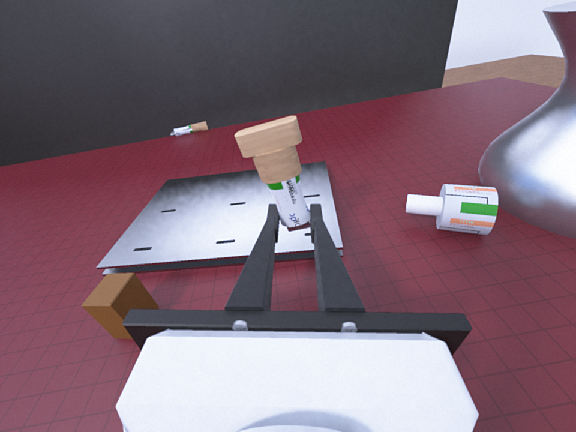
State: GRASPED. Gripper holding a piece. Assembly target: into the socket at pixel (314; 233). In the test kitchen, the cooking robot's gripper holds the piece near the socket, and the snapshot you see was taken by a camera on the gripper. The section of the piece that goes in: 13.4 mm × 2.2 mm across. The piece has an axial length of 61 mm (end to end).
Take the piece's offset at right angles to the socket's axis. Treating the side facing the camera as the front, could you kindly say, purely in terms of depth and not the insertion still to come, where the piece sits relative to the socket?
In front of it
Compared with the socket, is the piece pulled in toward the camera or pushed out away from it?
Pulled in
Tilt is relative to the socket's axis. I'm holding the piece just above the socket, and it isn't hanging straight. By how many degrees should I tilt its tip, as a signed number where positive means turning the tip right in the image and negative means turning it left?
-8°
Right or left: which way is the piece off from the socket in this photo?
It's off to the left.
